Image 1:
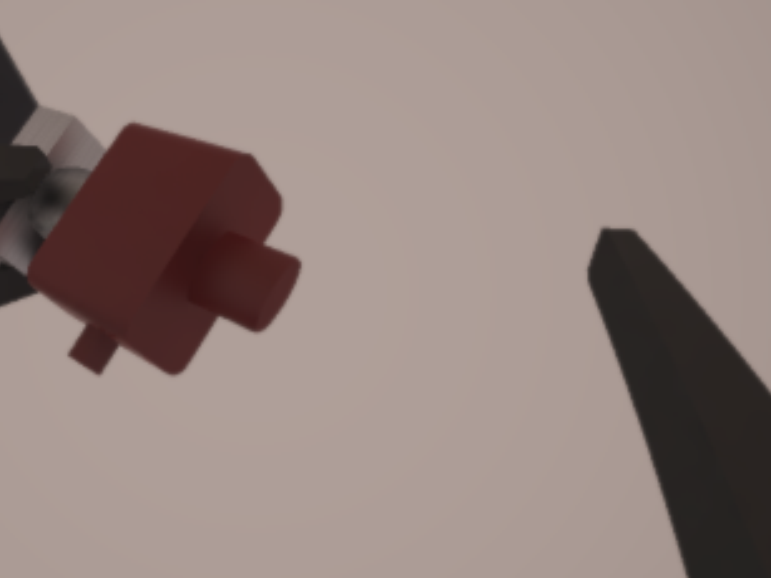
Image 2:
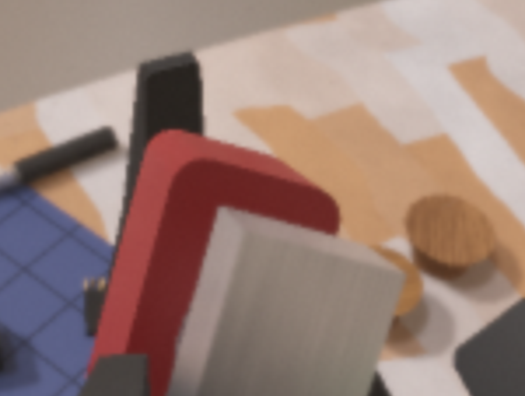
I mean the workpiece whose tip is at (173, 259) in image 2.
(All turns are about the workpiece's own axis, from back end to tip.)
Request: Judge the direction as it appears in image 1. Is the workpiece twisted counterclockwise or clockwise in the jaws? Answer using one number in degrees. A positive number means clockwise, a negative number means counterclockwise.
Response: -16

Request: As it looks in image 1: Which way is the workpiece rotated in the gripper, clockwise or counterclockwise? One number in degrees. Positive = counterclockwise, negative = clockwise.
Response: 16
